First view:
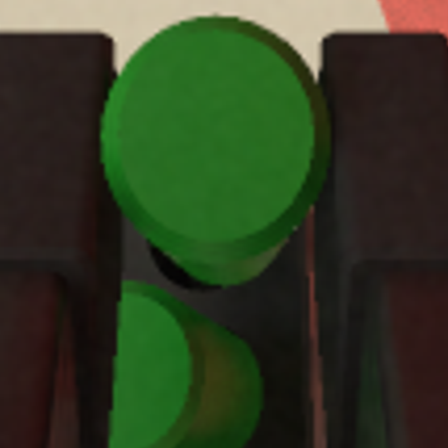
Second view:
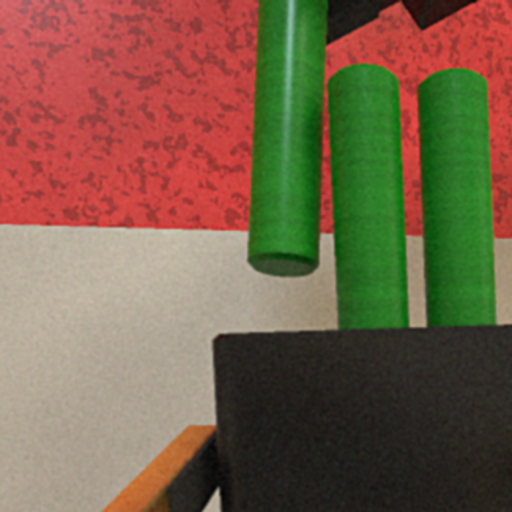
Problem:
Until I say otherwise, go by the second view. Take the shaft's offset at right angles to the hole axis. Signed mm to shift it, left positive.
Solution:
1.0 mm

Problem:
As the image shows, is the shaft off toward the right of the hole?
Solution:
Yes

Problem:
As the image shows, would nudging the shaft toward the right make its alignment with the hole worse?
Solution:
Yes

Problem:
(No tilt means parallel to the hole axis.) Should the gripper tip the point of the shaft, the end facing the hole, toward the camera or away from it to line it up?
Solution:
Away from it

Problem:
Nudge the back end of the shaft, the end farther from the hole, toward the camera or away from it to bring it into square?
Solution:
Toward the camera

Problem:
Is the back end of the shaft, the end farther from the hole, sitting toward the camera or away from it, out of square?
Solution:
Away from it

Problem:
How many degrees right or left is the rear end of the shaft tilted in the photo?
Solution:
5° right.

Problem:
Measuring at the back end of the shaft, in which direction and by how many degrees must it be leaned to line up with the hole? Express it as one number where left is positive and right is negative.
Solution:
+5°

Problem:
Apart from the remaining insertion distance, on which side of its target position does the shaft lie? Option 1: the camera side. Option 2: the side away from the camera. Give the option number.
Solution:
2

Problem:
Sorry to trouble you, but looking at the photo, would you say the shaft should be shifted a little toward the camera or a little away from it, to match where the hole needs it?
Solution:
toward

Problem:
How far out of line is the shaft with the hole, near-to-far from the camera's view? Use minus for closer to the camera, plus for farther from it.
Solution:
+4.9 mm
